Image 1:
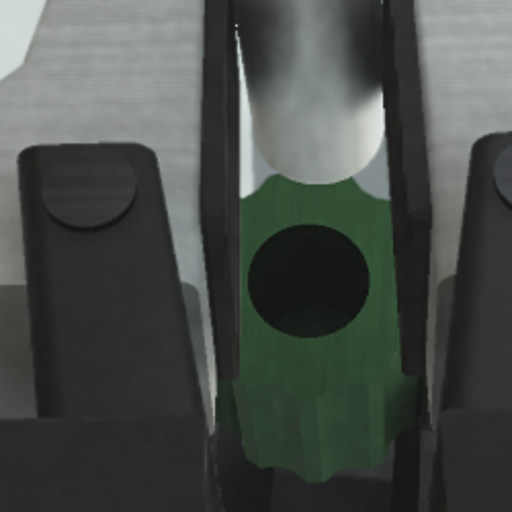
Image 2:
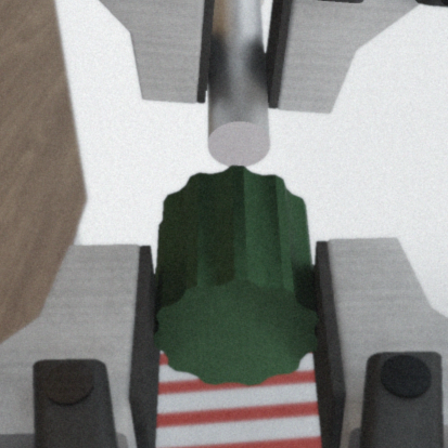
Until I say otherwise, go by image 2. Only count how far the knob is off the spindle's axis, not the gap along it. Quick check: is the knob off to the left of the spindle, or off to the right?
It's off to the left.

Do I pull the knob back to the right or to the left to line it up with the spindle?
right

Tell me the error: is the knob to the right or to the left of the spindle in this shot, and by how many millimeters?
To the left, 1.0 millimeters

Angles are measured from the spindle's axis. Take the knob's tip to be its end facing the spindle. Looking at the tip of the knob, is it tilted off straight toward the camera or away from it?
Away

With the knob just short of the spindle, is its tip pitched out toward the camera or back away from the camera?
Back away from the camera

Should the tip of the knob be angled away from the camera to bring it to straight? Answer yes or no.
no

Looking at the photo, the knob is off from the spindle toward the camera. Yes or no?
Yes

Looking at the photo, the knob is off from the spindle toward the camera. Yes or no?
Yes
